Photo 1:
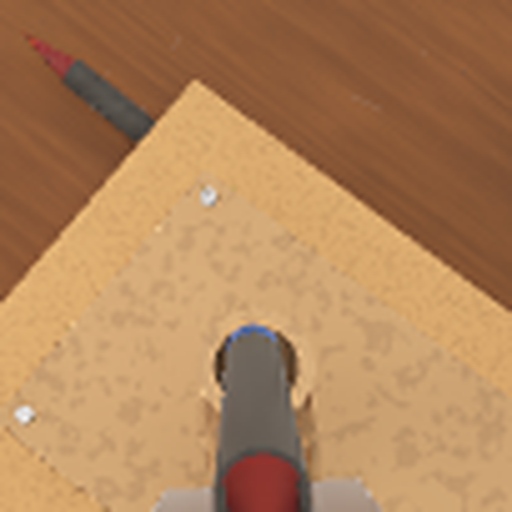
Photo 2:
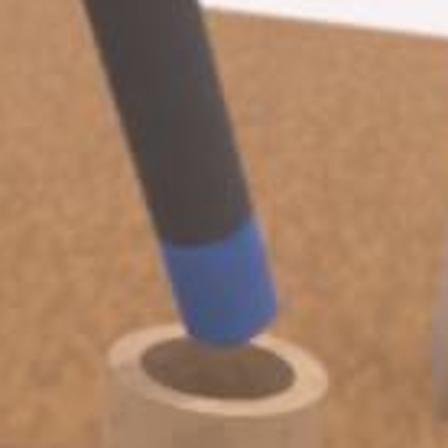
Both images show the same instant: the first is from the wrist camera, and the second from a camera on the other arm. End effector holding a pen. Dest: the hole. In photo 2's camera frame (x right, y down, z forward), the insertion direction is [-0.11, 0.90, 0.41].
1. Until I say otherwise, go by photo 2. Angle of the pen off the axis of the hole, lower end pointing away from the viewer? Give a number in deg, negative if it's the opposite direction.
+17
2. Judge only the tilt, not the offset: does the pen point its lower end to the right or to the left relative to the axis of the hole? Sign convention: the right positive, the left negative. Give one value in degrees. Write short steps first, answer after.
Lower end at (233, 322)
30 mm back along its center line: (154, 47)
If it were straight, that would be at (272, 10)
The difference has a component of 110.1 px to the left
At about 11.54 px/mm, that's 110.1 / 11.54 = 9.5 mm
Its tail end leans asin(9.5 / 30) = 18° that way, so its lower end points to the right
Final answer: +18
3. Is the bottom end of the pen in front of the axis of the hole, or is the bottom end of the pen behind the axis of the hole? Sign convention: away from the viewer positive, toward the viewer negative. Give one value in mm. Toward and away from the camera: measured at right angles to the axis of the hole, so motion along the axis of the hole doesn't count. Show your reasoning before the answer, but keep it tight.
Photo 2: lower end at (233, 322), hole at (218, 367)
Photo 1: lower end at (253, 350), hole at (256, 366)
Let g be the gap along the axis, d the offset away from photo 2's camera, and s the offset to the right in photo 2
s ≈ 0.9 mm
In photo 2 it looks 4.5 mm out along the axis: 0.92 g + 0.4 d = 4.5
In photo 1 it looks -0.5 mm across the axis (right is positive): -0.77 d + 0.64 s = -0.5
Solving: g = 4.3 mm, d = 1.4 mm
Final answer: +1.4
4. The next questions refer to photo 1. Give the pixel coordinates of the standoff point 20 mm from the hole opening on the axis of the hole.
(255, 331)
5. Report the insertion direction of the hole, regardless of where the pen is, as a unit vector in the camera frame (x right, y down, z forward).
[0.00, 0.16, 0.99]
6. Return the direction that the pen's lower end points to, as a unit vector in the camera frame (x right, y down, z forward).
[-0.02, -0.28, 0.96]
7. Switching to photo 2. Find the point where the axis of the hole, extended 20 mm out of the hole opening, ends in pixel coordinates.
(242, 168)
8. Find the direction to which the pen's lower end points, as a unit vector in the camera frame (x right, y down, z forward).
[0.23, 0.74, 0.63]
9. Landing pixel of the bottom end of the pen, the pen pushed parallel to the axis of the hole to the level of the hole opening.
(228, 362)
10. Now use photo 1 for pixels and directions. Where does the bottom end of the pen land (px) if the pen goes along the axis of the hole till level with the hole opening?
(253, 357)
